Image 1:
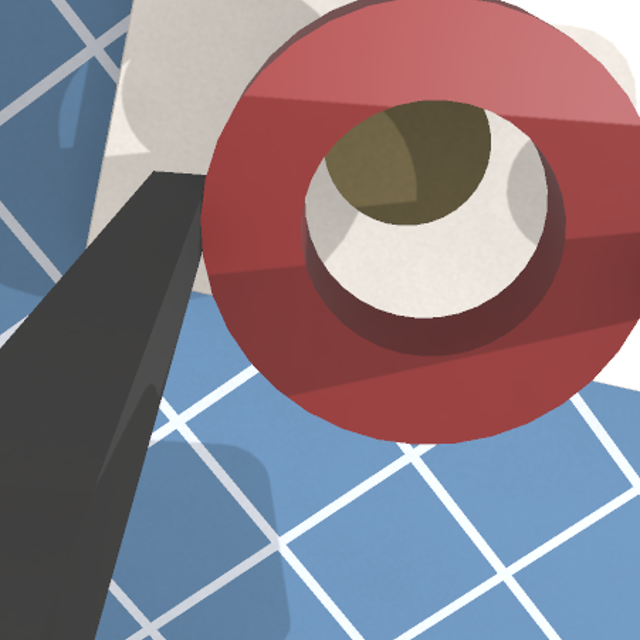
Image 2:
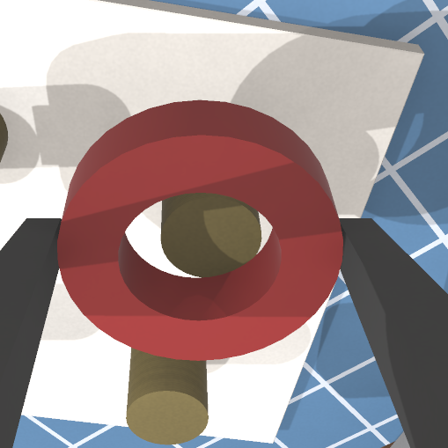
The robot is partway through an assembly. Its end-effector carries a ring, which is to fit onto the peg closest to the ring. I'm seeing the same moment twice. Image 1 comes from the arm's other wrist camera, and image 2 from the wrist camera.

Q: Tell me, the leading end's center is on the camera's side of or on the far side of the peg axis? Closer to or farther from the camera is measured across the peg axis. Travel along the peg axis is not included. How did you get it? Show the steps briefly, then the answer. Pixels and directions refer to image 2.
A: Leading end at [198, 219], peg at [211, 239]
Gap along the axis ≈ 2.2 mm
Pushed straight on, it lands at [197, 212]
Its miss has a component of 27.1 px towards the camera
Scale that way ≈ 4.39 px/mm
Offset = 27.1 / 4.39 = 6.2 mm
So: camera's side
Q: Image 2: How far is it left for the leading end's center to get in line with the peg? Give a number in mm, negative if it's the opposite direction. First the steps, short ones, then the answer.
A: Leading end at [198, 219], peg at [211, 239]
Gap along the axis ≈ 2.2 mm
Pushed straight on, it lands at [197, 212]
Its miss has a component of 12.0 px left
Scale that way ≈ 5.42 px/mm
Offset = 12.0 / 5.42 = 2.2 mm
So: -2.2
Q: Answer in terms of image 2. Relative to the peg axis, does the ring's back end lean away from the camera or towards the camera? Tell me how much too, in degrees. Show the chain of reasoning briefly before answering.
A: Leading end at [198, 219]
10 mm back along its center line: [199, 253]
If it were straight, that would be at [199, 253]
The difference has a component of 0.0 px away from the camera
At about 4.66 px/mm, that's 0.0 / 4.66 = 0.0 mm
Its back end leans asin(0.0 / 10) = 0° that way
So: 0 deg
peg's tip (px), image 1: [407, 144]
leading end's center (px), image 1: [426, 203]
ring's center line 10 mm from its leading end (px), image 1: [432, 227]
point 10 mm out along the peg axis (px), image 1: [411, 163]
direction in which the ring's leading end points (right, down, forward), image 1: [-0.03, -0.26, 0.96]
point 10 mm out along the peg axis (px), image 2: [212, 273]
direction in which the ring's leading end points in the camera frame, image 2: [0.01, -0.60, 0.80]
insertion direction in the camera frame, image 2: [0.01, -0.60, 0.80]
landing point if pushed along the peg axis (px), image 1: [425, 198]
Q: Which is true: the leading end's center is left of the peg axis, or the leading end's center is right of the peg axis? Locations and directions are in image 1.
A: right
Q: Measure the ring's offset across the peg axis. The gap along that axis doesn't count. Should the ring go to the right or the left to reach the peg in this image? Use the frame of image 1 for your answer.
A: The left
